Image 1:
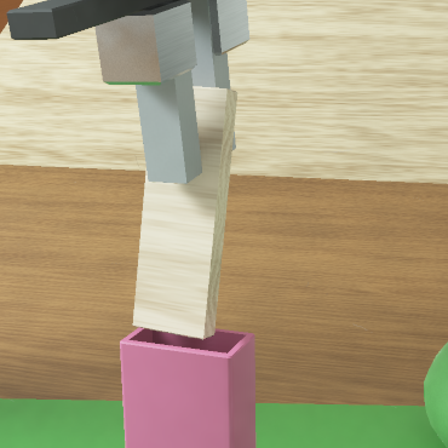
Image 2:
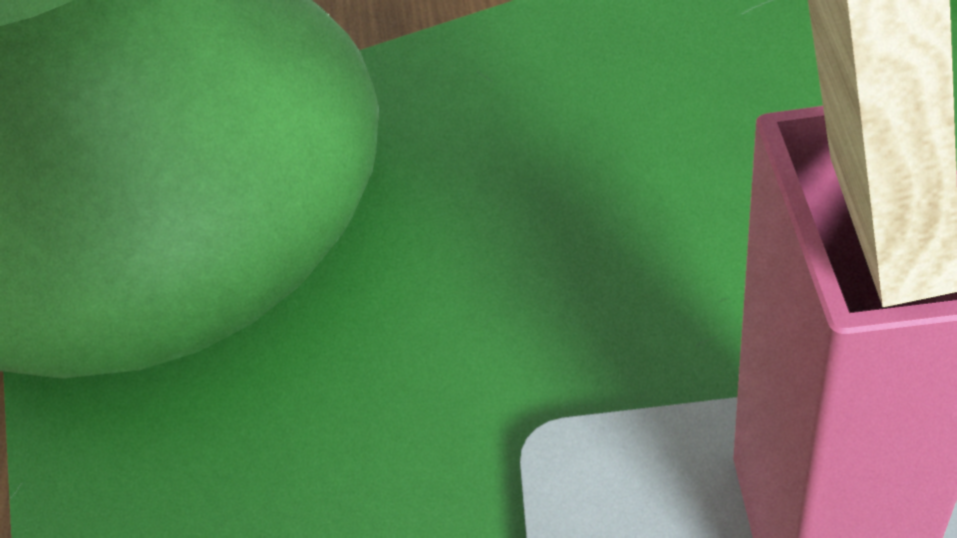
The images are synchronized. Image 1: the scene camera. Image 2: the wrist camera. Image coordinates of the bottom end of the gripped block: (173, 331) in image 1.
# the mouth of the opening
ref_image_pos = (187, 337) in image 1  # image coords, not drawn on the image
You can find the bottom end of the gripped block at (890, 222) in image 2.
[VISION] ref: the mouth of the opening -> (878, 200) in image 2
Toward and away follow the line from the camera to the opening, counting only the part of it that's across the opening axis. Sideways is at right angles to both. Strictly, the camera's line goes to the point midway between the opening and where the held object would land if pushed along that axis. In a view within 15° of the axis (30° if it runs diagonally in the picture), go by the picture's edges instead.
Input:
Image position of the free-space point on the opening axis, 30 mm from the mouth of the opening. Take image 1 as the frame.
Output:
(184, 233)

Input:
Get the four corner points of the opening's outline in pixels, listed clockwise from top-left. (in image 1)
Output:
(128, 339), (151, 322), (246, 334), (227, 353)

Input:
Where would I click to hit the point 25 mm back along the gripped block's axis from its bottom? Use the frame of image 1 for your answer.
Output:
(181, 243)

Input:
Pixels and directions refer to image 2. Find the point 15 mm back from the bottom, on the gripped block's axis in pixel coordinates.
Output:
(879, 110)

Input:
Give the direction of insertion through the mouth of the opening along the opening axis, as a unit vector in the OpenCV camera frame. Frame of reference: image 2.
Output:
[0.14, 0.68, 0.72]

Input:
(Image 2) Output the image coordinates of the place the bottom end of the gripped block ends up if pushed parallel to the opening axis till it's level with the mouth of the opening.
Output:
(889, 230)

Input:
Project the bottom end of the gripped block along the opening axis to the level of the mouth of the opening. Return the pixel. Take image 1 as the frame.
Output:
(173, 335)

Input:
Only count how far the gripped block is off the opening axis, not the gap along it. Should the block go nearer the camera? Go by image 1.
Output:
Yes

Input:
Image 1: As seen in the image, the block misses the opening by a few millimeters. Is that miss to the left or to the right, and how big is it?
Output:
To the left, 4.0 mm

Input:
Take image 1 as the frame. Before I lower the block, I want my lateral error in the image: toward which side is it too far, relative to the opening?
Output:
The left.

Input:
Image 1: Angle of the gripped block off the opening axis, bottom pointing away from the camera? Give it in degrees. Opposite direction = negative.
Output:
-9

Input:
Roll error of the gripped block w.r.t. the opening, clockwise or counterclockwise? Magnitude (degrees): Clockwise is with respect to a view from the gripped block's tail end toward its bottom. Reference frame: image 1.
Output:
3° clockwise

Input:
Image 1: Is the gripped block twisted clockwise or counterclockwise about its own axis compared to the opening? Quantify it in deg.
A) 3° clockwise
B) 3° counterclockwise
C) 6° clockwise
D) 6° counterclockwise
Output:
A

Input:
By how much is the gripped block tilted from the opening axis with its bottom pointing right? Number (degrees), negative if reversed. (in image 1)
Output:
-7

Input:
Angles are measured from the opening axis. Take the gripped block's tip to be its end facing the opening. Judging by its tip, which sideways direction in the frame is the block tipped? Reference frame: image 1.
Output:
Left

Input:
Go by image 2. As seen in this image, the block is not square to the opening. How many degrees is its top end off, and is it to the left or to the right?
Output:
11 degrees, to the left

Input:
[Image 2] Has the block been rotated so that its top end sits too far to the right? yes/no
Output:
no
